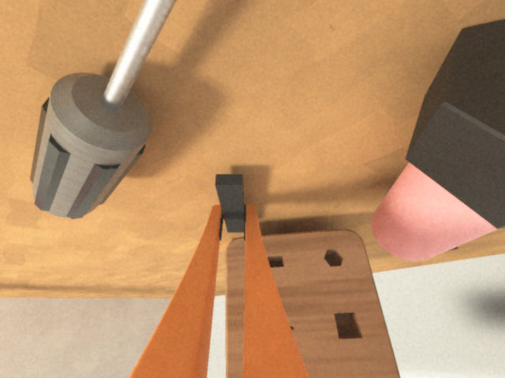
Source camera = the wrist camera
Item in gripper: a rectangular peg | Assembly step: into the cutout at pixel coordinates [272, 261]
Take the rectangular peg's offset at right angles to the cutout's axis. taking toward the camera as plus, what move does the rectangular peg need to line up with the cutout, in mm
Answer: +25 mm

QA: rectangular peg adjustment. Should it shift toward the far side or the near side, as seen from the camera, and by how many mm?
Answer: Near side, 25 mm

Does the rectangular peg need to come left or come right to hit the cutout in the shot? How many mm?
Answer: Right, 14 mm

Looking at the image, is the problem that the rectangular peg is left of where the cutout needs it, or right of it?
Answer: It's left of it.

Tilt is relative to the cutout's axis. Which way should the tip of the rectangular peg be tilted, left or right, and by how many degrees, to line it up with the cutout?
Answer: Right, 6 degrees

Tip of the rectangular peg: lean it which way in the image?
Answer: Right

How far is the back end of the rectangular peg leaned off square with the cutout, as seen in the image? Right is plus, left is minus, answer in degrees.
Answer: 6°
